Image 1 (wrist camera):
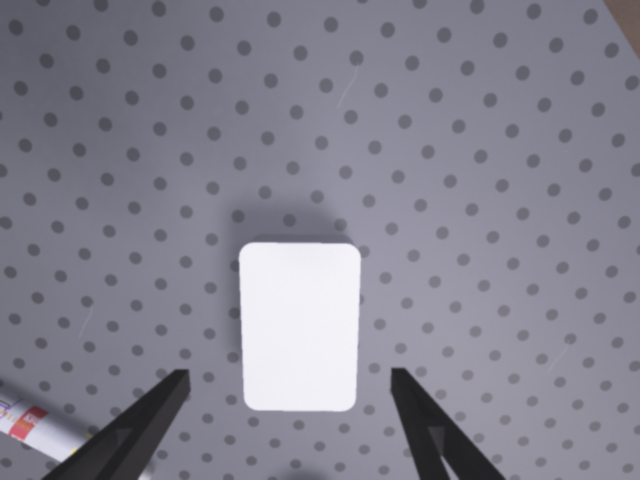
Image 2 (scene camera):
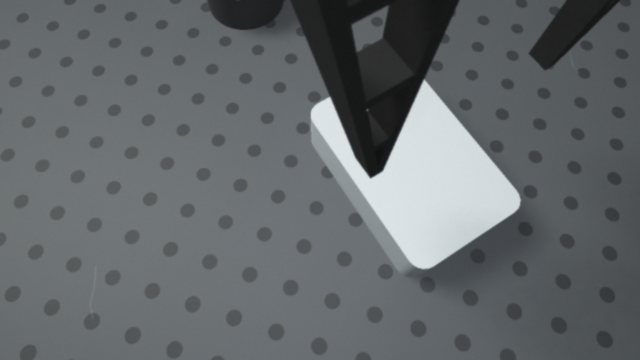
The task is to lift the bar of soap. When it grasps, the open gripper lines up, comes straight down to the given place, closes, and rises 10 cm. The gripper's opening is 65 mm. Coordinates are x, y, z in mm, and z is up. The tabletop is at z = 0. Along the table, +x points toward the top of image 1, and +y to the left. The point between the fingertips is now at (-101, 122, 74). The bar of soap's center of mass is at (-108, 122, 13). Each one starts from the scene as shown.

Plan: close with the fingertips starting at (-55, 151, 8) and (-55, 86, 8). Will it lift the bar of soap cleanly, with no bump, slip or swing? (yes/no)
no

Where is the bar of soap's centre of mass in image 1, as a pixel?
(301, 319)

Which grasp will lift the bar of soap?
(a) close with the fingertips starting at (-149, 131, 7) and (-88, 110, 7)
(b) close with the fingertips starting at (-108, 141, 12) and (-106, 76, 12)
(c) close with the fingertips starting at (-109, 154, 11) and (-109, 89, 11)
(c)

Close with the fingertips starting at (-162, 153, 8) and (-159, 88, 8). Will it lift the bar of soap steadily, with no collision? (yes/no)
no
